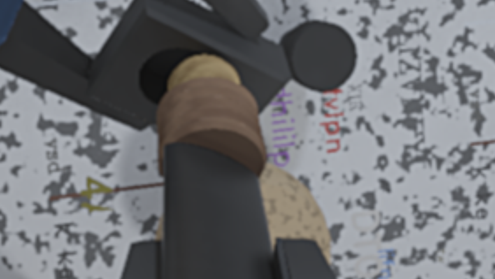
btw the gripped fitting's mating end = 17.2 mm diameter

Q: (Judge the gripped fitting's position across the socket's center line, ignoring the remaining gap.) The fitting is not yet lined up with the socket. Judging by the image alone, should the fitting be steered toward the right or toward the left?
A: Toward the left
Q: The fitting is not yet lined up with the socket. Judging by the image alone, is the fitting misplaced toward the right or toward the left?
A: Toward the right
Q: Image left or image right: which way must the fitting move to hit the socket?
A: Image left
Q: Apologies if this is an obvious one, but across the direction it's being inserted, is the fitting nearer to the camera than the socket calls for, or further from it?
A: nearer
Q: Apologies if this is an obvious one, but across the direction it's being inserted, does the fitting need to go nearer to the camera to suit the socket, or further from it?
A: further
